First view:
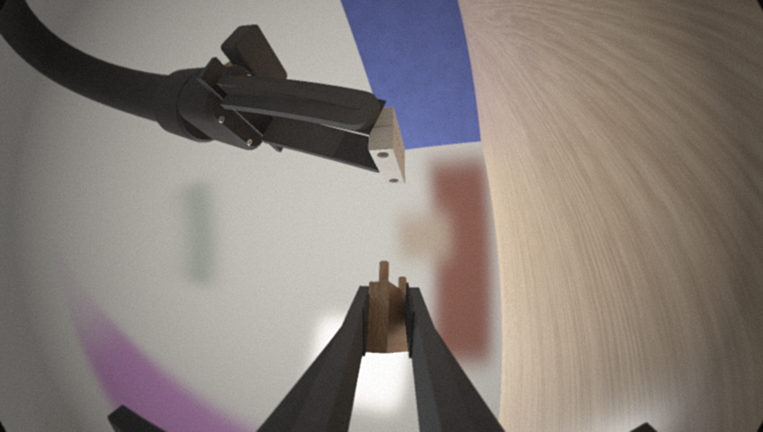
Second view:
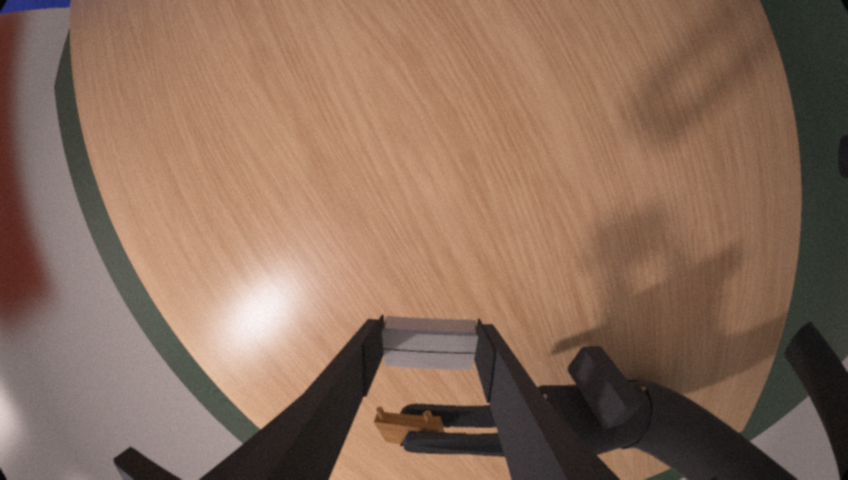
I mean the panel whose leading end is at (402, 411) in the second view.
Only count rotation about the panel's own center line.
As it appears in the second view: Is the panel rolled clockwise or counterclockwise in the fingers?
clockwise
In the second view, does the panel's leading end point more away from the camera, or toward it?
toward
